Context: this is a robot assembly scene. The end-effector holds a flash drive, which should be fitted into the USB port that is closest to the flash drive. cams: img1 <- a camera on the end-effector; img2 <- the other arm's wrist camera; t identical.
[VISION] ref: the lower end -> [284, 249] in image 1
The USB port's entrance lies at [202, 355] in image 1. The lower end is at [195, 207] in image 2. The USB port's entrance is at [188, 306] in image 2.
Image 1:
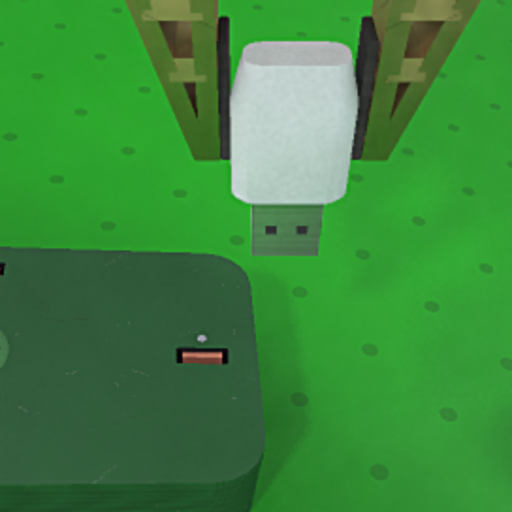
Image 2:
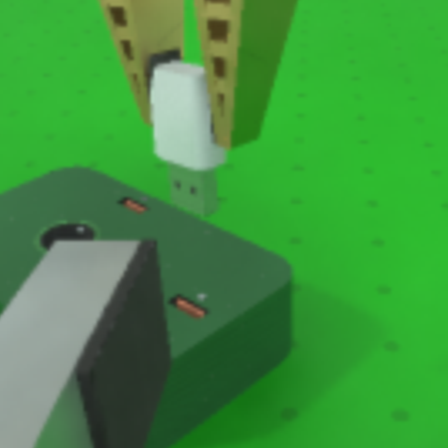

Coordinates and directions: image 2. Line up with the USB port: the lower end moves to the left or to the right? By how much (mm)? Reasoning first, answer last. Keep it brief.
Lower end at [195, 207], USB port at [188, 306]
Gap along the axis ≈ 38.3 mm
Pushed straight in, it lands at [203, 339]
Its miss has a component of 12.5 px to the right
Scale that way ≈ 3.78 px/mm
Offset = 12.5 / 3.78 = 3.3 mm
So: 3.3 mm left

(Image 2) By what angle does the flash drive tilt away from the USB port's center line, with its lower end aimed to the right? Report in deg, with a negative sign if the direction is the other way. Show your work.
Lower end at [195, 207]
30 mm back along its center line: [184, 80]
If it were straight, that would be at [190, 83]
The difference has a component of 5.8 px to the left
At about 4.65 px/mm, that's 5.8 / 4.65 = 1.2 mm
Its top leans asin(1.2 / 30) = 2° that way, so its lower end points to the right
So: 2

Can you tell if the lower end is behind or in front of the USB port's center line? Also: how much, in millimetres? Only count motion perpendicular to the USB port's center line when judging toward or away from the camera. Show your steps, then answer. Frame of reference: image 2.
Image 2: lower end at [195, 207], USB port at [188, 306]
Image 1: lower end at [284, 249], USB port at [202, 355]
Let g be the gap along the axis, d the offset away from image 2's camera, and s the offset to the right in image 2
s ≈ 3.3 mm
In image 2 it looks 22.4 mm out along the axis: 0.81 g + 0.58 d - 0.01 s = 22.4
In image 1 it looks 13.8 mm across the axis (right is positive): -0.79 d + 0.62 s = 13.8
Solving: g = 38.3 mm, d = -14.9 mm
So: 14.9 mm in front

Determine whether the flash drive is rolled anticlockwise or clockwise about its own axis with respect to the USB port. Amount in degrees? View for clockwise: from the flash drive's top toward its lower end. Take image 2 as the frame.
4° clockwise

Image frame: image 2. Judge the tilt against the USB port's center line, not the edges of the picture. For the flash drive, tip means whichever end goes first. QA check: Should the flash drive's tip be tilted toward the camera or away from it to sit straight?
The tip should be tilted 5° away from the camera.

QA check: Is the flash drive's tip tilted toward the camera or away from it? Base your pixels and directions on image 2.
The tip is tilted 5° toward the camera.
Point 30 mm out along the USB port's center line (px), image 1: [208, 255]
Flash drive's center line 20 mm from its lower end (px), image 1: [291, 142]
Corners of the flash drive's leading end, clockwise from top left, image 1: [251, 241], [316, 241], [318, 257], [251, 257]
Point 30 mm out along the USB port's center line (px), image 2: [181, 209]
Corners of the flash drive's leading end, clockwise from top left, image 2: [171, 204], [186, 198], [219, 211], [204, 217]
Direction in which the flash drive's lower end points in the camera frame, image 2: [0.00, 0.89, 0.45]
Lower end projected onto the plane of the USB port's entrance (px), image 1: [260, 381]

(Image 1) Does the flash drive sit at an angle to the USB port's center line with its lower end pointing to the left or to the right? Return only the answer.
Right

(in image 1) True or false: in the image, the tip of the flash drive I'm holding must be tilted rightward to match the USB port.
False
